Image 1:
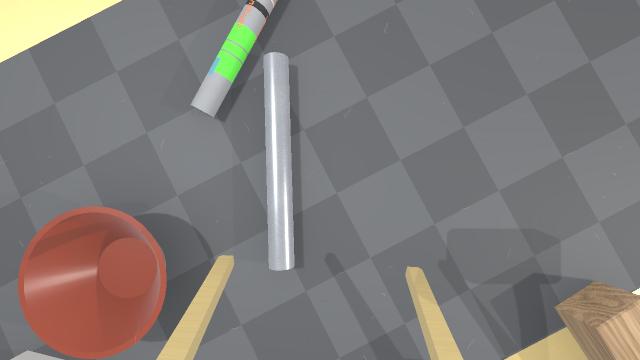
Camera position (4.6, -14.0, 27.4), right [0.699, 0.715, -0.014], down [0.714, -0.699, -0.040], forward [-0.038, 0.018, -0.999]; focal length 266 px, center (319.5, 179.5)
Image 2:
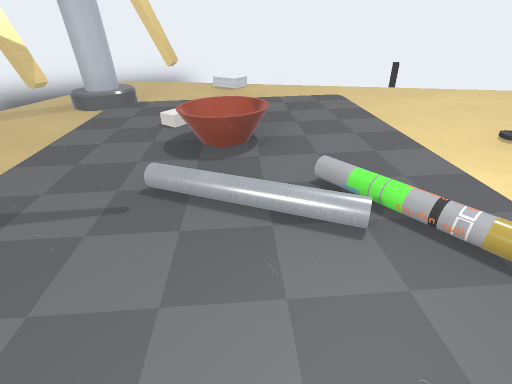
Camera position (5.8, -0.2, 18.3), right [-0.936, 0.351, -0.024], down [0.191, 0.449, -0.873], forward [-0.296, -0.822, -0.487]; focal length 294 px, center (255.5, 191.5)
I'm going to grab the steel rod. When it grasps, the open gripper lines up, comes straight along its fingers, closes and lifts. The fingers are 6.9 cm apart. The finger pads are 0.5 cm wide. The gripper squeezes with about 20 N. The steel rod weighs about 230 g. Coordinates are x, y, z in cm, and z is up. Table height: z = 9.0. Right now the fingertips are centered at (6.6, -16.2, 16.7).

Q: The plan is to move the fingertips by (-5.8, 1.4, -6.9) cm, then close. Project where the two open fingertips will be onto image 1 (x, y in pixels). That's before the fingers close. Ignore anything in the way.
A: (224, 155) and (326, 161)

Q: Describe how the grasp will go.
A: It's held firmly, and lifts cleanly.

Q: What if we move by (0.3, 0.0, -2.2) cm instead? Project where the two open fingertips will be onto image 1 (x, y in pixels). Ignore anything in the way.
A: (253, 252) and (396, 261)

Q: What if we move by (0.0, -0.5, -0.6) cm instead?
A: (230, 263) and (394, 274)

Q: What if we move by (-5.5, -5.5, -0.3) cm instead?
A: (49, 254) and (213, 264)

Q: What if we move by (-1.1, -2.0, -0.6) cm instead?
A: (185, 270) and (348, 281)

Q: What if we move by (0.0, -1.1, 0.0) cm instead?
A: (214, 278) and (386, 289)

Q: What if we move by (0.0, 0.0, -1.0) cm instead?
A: (241, 254) and (399, 263)
